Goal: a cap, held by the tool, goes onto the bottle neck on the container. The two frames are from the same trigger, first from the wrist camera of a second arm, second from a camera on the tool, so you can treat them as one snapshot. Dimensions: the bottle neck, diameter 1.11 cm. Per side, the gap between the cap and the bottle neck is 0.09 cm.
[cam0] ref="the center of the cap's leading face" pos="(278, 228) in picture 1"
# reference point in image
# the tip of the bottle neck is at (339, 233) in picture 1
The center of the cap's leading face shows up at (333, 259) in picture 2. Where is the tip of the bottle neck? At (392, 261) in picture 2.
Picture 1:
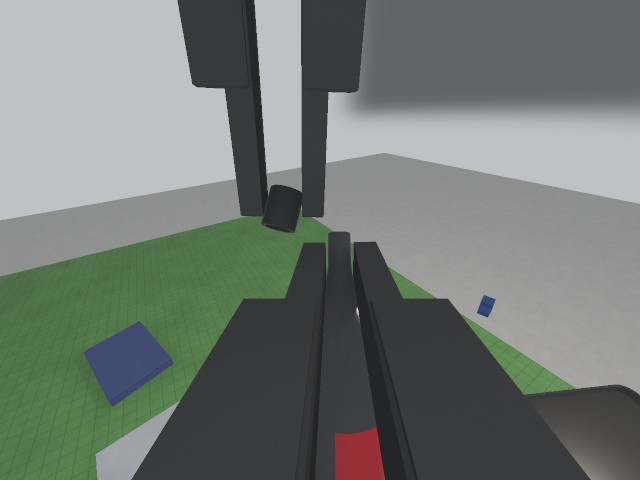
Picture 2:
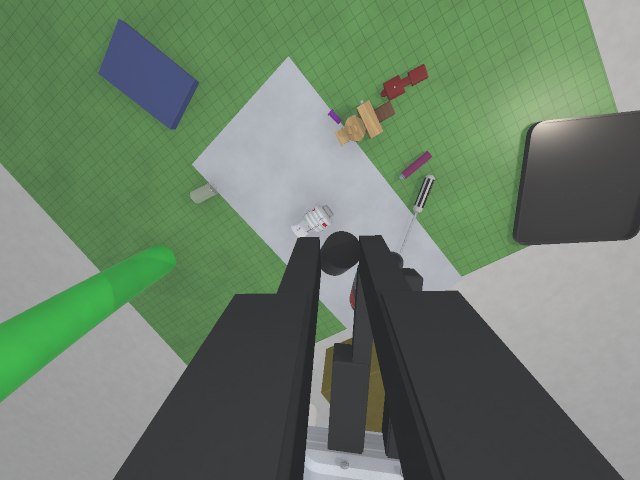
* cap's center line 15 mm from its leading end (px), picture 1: (285, 199)
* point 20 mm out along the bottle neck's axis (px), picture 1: (338, 194)
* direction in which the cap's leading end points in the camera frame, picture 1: [-0.22, 0.96, -0.14]
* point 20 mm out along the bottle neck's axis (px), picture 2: (401, 249)
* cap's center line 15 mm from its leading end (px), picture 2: (340, 251)
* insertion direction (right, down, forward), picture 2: [0.07, 0.35, 0.93]
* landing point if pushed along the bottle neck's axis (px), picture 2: (333, 260)
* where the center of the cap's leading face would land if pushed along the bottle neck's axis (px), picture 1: (277, 233)

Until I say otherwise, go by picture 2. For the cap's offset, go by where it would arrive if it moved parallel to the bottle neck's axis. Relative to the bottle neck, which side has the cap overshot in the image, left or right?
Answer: Left

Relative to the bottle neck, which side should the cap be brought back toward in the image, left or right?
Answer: Right

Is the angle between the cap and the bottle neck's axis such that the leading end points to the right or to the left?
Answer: left

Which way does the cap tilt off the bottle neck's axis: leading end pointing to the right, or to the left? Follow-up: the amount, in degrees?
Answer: left, 13.3°
